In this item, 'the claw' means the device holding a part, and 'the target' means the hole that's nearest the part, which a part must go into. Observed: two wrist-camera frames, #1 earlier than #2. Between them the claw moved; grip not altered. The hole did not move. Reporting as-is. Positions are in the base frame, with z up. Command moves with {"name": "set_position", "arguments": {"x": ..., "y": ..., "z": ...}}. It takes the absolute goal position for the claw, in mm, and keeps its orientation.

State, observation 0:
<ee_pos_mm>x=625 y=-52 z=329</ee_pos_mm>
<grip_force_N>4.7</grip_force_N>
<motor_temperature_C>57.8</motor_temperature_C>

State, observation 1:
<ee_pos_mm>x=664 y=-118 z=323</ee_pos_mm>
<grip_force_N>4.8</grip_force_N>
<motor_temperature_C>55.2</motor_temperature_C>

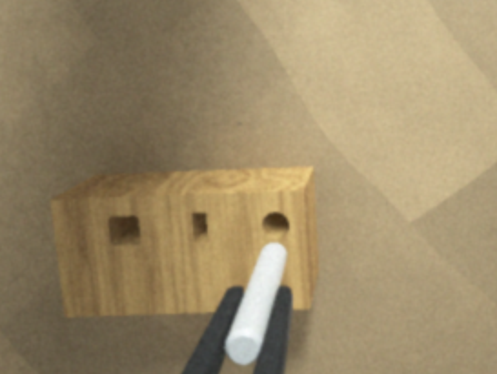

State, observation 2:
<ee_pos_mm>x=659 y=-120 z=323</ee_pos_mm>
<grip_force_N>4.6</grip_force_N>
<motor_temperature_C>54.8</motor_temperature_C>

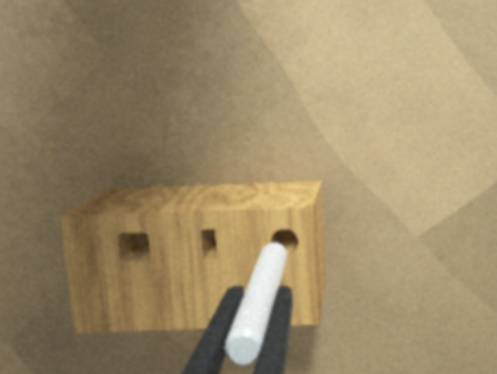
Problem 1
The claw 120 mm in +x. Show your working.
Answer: Now at x=659 y=-120 z=323
Move by x=120 y=0 z=0
x: 659 + 120 = 779
y: -120 + 0 = -120
z: 323 + 0 = 323
Answer: {"name": "set_position", "arguments": {"x": 779, "y": -120, "z": 323}}

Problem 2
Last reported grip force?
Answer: 4.6 N

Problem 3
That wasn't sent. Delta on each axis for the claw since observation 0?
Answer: x=34 y=-68 z=-6
